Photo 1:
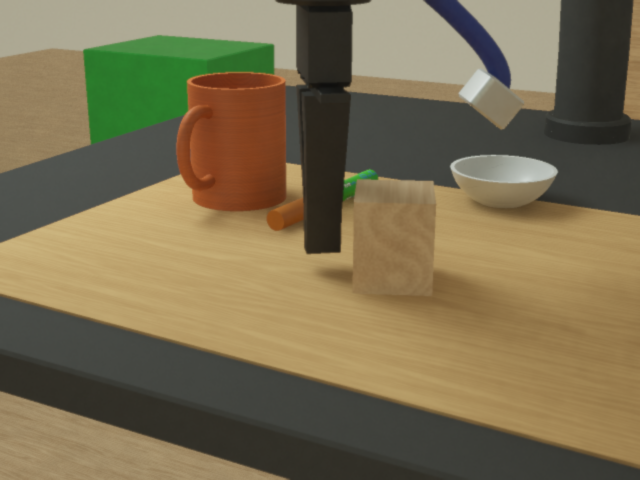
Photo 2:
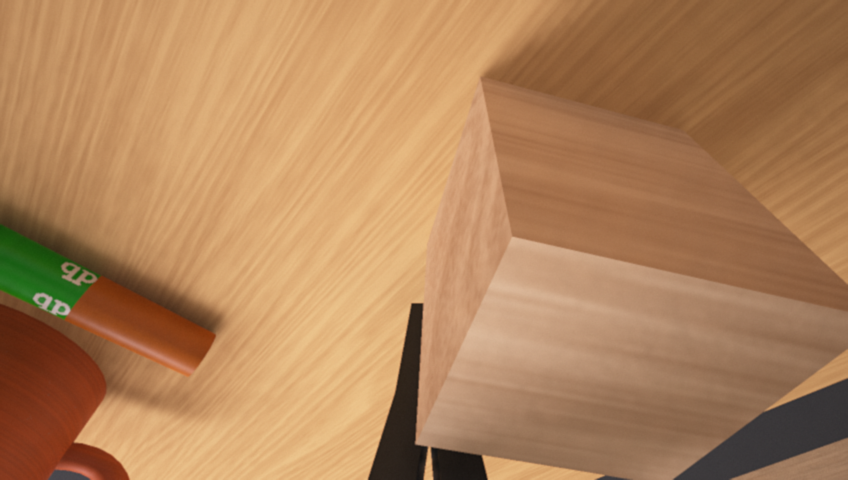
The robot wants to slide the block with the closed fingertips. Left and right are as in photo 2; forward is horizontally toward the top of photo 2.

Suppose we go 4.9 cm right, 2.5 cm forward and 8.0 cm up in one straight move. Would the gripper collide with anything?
Yes.
